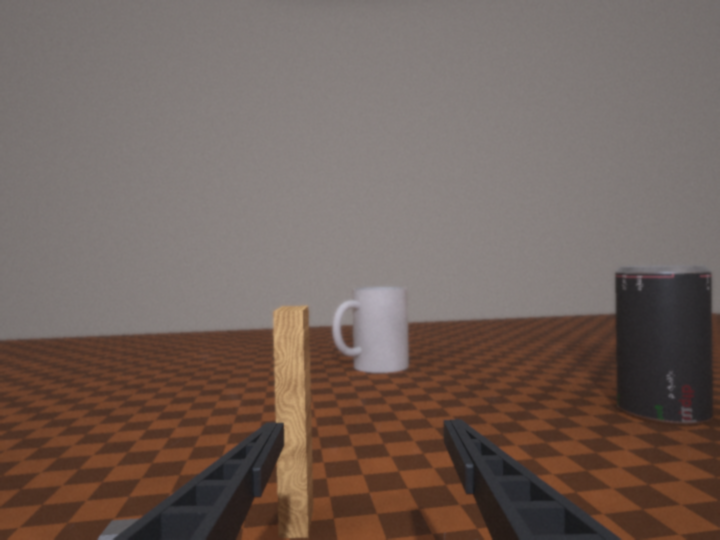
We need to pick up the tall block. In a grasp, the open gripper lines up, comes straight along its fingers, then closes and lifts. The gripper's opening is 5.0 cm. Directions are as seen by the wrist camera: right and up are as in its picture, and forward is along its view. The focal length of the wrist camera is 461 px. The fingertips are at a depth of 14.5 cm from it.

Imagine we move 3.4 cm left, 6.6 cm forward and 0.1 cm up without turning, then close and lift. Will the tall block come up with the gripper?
No.

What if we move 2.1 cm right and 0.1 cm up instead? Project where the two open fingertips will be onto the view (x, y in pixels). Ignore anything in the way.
(351, 431) and (510, 429)

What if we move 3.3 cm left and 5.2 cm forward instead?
(226, 390) and (343, 388)
